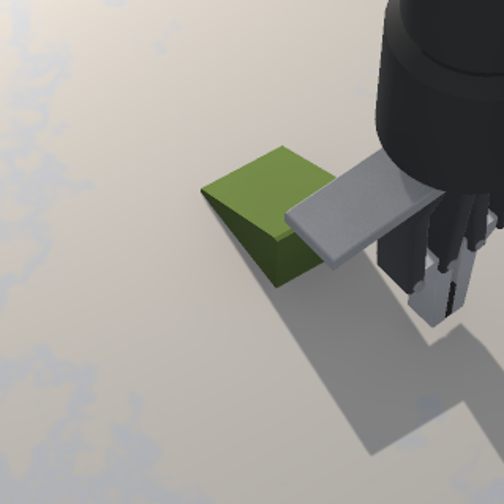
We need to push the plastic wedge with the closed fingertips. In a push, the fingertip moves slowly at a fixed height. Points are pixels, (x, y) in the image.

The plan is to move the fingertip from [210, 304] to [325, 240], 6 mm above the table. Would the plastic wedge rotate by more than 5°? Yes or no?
Yes
